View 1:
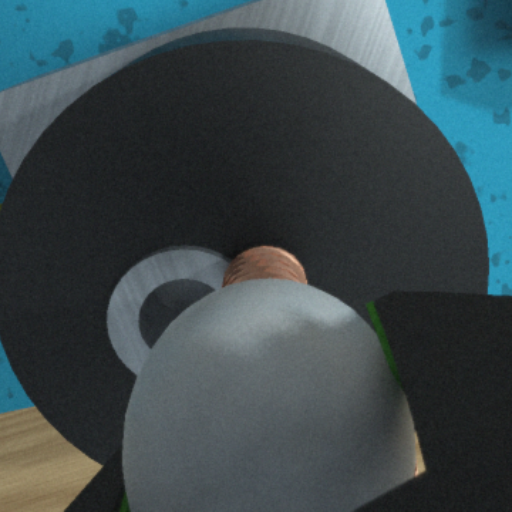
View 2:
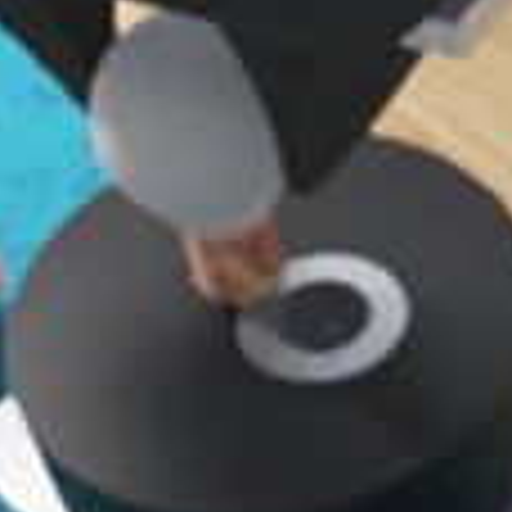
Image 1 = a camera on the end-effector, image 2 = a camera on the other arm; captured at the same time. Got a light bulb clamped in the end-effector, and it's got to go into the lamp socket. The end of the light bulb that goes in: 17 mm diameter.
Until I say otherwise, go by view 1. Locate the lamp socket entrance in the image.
(184, 321)
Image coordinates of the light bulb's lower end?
(264, 284)
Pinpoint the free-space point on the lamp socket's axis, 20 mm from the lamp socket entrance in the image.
(171, 391)
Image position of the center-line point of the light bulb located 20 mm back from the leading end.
(266, 344)
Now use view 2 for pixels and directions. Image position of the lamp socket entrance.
(321, 314)
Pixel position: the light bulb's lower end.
(241, 273)
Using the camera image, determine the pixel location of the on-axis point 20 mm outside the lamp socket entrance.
(308, 231)
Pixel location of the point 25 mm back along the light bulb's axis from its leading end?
(215, 172)
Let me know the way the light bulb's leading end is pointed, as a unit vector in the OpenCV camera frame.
[0.08, 0.66, 0.75]
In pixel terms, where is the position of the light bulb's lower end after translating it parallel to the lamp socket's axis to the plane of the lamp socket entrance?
(242, 280)
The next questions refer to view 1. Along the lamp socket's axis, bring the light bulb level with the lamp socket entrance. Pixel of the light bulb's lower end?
(264, 279)
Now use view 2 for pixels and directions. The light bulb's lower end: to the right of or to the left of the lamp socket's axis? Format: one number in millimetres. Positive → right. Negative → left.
-13.1
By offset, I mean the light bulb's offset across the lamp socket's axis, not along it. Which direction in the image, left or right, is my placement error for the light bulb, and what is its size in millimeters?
Left, 13.1 mm
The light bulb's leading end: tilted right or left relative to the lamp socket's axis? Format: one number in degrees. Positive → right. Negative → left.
2
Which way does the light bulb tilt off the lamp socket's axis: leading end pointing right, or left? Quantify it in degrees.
2 deg right
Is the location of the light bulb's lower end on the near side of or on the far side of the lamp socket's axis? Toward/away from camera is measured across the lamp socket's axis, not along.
Far side
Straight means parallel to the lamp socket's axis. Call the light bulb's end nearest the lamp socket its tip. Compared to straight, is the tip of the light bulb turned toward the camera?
No
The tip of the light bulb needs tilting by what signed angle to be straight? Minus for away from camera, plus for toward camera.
+2°
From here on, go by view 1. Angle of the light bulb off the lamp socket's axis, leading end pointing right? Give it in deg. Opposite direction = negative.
1
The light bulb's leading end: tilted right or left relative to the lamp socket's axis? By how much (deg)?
1 deg right
